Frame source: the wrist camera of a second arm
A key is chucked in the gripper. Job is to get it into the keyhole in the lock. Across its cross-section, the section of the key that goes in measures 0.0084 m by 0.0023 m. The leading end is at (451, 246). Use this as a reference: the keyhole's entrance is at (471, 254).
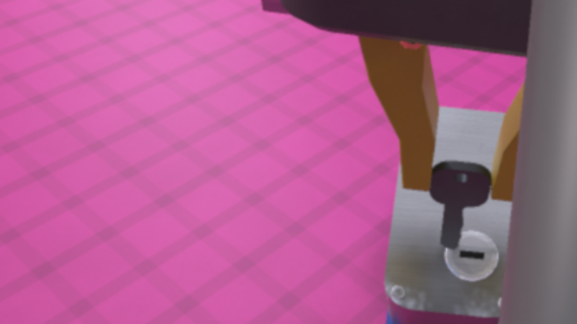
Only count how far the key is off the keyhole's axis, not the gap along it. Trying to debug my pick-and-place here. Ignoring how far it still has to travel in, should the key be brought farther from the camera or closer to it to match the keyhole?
Closer

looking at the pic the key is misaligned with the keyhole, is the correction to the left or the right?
to the right

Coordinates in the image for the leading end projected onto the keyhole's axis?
(471, 254)

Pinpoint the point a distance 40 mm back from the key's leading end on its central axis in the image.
(461, 178)

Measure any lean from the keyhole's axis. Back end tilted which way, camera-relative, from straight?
Away from the camera.

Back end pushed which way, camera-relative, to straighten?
Toward the camera.

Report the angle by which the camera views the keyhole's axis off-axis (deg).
21.7°

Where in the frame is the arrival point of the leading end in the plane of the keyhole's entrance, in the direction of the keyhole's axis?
(451, 246)
